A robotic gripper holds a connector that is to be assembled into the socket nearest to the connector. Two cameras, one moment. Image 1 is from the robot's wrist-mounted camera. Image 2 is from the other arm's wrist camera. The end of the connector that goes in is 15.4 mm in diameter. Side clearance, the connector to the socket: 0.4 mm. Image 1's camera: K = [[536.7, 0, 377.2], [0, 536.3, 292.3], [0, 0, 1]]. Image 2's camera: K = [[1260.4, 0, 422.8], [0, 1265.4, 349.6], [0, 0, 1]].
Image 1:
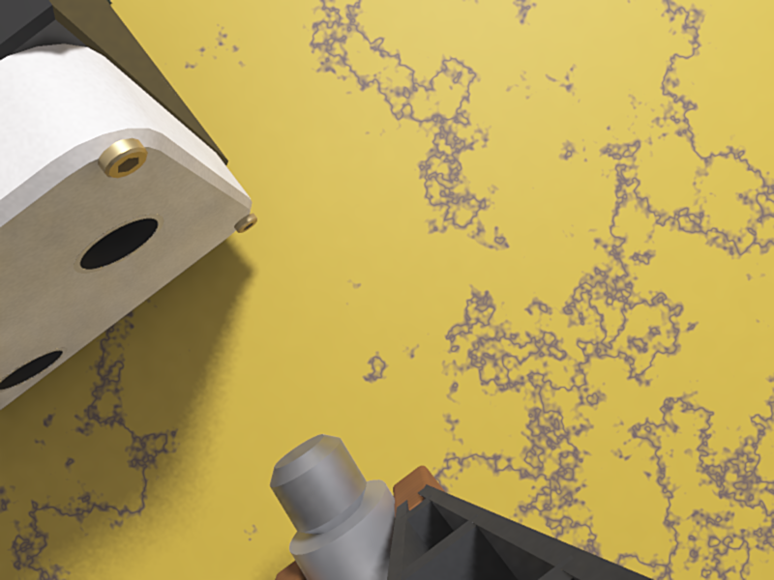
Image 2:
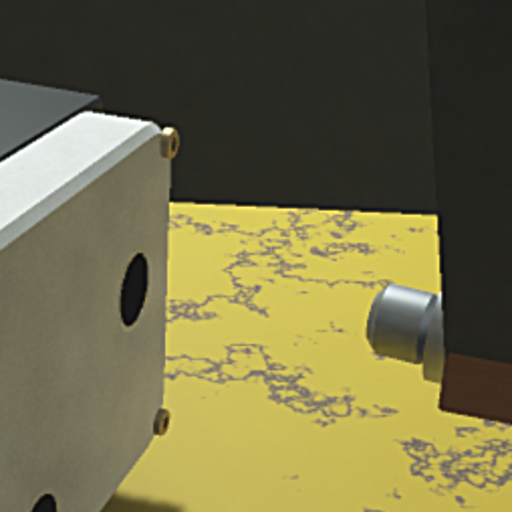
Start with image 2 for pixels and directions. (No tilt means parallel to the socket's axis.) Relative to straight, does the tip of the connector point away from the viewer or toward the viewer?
away
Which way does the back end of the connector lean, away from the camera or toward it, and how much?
Toward the camera, 5 degrees.
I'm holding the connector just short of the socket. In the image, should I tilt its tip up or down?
Down
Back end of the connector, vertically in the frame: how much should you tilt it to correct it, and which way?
3°, up
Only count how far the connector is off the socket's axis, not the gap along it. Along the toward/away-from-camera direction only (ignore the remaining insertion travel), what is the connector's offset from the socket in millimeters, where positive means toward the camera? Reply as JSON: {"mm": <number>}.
{"mm": -2.6}
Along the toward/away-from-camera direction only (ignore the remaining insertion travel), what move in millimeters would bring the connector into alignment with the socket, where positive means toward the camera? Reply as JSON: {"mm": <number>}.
{"mm": 2.6}
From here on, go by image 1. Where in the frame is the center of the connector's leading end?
(299, 450)
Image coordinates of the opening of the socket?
(120, 243)
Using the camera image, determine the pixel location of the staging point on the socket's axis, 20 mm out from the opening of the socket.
(184, 327)
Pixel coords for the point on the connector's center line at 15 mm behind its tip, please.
(340, 519)
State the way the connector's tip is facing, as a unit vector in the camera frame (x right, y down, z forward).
[-0.52, -0.86, -0.01]
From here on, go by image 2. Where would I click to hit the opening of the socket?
(134, 289)
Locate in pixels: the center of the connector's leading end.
(374, 316)
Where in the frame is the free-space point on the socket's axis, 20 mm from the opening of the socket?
(224, 306)
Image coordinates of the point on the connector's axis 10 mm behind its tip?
(419, 327)
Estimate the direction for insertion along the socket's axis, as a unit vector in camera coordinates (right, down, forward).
[-0.98, -0.18, 0.11]
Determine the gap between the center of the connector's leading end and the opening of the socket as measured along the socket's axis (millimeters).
51.7
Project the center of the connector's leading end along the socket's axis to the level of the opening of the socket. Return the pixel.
(141, 273)
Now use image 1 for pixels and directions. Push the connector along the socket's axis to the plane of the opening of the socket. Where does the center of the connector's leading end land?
(131, 230)
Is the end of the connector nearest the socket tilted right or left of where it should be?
right
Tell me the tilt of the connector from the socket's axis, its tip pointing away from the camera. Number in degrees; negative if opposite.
-2
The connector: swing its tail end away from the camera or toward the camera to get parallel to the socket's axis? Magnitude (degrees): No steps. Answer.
2° toward
